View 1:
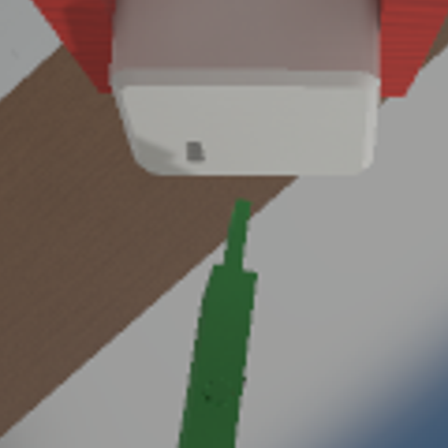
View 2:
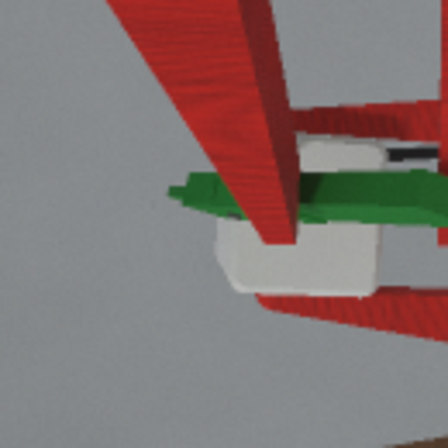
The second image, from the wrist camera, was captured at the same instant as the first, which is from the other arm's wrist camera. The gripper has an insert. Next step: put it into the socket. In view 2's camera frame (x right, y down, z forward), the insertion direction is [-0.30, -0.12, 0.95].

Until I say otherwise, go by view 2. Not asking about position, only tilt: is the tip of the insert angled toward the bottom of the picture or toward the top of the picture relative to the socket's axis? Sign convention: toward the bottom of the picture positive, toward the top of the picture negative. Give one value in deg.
+3
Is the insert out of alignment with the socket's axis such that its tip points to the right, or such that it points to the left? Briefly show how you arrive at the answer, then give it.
Tip at (182, 195)
50 mm back along its center line: (327, 197)
If it were straight, that would be at (194, 221)
The difference has a component of 135.7 px to the right
At about 8.64 px/mm, that's 135.7 / 8.64 = 15.7 mm
Its rear end leans asin(15.7 / 50) = 18° that way, so its tip points to the left
=> Left
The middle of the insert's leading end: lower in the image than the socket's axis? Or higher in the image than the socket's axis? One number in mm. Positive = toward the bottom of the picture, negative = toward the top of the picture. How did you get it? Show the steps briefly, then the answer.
Tip at (182, 195), socket at (282, 175)
Gap along the axis ≈ 0.9 mm
Pushed straight in, it lands at (182, 195)
Its miss has a component of 18.8 px toward the bottom of the picture
Scale that way ≈ 6.41 px/mm
Offset = 18.8 / 6.41 = 2.9 mm
=> +2.9
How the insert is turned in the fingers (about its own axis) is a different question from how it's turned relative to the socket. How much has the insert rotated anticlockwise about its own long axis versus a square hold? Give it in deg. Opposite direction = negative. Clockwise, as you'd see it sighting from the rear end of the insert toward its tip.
-16
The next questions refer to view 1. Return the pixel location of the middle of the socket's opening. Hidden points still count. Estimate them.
(193, 152)
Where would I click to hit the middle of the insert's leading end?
(240, 211)
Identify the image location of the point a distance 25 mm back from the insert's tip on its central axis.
(212, 397)
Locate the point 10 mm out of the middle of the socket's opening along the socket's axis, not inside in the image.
(189, 241)
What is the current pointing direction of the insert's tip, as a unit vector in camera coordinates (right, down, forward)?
[0.04, -0.76, 0.65]
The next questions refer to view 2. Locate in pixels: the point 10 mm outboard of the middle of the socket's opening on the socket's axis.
(288, 177)
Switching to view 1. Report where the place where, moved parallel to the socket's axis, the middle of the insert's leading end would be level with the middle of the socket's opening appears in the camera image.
(240, 204)
